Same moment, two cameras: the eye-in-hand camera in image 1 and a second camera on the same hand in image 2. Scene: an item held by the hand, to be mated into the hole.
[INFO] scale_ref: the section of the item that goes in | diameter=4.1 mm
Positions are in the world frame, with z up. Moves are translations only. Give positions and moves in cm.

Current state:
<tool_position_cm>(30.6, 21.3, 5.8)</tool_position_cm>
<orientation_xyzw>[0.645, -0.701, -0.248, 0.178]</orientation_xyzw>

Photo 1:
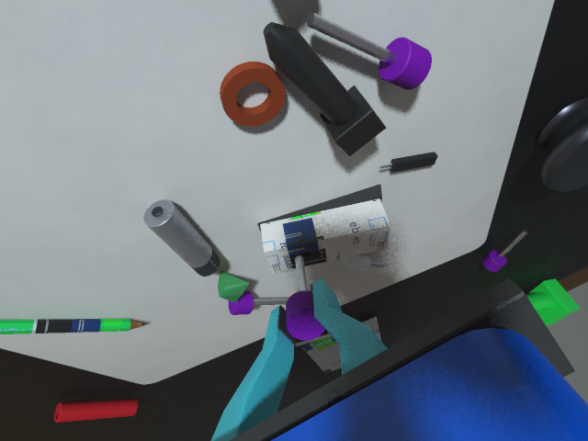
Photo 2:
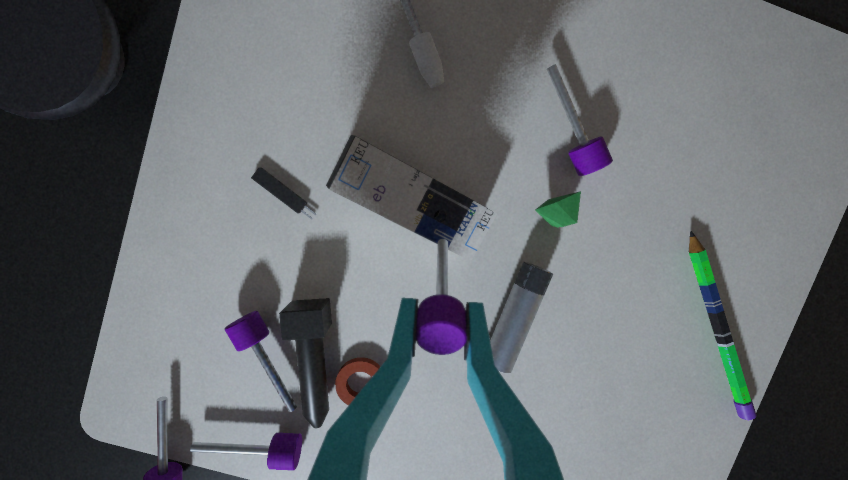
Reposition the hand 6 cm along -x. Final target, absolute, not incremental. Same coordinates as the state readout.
(24.6, 21.3, 5.8)

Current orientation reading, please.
[0.645, -0.701, -0.248, 0.178]
